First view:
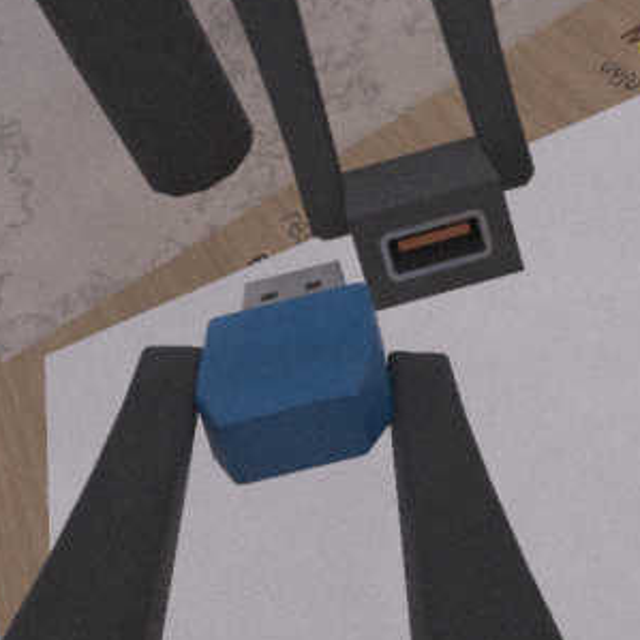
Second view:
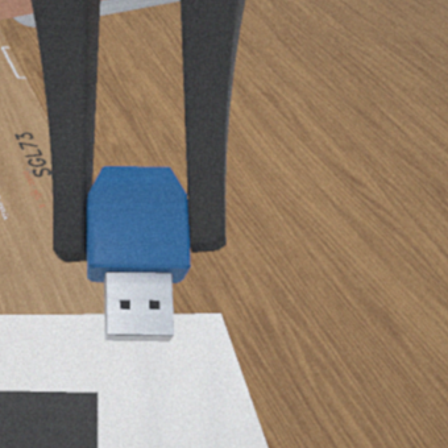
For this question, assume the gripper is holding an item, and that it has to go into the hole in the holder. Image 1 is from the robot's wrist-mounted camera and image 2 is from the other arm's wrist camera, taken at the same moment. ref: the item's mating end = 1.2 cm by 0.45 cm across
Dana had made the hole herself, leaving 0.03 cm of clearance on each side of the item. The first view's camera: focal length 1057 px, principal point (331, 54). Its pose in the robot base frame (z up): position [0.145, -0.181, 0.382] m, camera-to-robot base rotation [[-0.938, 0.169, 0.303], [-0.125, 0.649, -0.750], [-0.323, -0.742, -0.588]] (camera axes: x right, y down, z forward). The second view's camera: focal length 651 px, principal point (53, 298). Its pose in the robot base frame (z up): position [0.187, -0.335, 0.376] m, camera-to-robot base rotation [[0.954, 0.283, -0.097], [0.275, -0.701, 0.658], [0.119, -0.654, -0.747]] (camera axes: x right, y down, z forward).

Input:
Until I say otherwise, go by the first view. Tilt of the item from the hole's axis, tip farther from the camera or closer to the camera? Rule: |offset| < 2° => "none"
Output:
Closer
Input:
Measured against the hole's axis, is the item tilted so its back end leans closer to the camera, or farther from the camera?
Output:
Farther
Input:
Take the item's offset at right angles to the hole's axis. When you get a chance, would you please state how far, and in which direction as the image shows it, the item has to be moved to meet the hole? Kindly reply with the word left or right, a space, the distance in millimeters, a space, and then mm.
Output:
right 18.4 mm
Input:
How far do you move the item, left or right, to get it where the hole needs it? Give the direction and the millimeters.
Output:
18.4 mm right
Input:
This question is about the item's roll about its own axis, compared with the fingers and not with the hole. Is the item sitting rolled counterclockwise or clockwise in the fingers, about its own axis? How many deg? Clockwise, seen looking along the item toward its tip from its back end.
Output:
16° counterclockwise
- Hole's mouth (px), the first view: (436, 245)
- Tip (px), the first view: (296, 287)
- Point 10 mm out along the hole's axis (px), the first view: (445, 273)
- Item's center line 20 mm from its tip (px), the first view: (295, 369)
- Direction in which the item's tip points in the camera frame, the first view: [-0.03, -0.22, 0.98]
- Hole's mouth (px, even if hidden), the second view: (37, 394)
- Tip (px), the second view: (138, 338)
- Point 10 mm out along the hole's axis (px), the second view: (38, 340)
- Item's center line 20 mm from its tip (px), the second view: (136, 235)
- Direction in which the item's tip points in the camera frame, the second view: [-0.02, 0.95, -0.30]
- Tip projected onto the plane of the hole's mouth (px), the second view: (139, 394)
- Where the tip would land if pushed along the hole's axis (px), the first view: (297, 258)
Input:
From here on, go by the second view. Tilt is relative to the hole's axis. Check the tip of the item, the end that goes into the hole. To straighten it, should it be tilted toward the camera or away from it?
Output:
Away from it
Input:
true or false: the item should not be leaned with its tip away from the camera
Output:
false
